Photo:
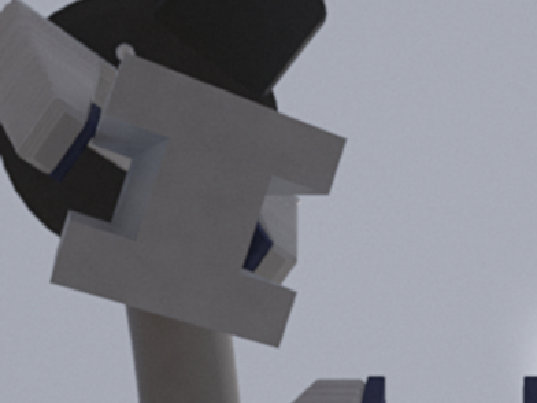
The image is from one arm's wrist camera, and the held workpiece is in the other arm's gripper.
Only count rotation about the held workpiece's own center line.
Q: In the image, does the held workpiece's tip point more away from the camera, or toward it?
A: Toward

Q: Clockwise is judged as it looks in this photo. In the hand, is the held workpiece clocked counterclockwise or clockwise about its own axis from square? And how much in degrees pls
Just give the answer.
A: Counterclockwise, 15°

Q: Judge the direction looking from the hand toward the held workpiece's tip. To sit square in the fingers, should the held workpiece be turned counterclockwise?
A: Yes
